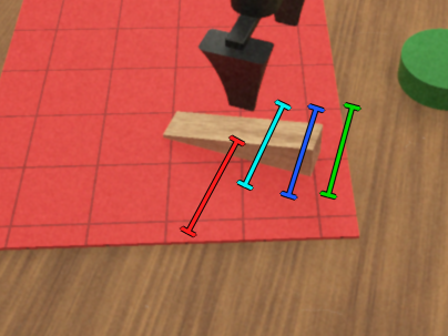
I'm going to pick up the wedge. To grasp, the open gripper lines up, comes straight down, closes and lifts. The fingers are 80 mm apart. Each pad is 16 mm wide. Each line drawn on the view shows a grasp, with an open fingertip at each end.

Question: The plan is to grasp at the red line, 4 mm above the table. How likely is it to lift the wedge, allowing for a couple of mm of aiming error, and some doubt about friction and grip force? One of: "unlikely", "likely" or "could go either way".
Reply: unlikely
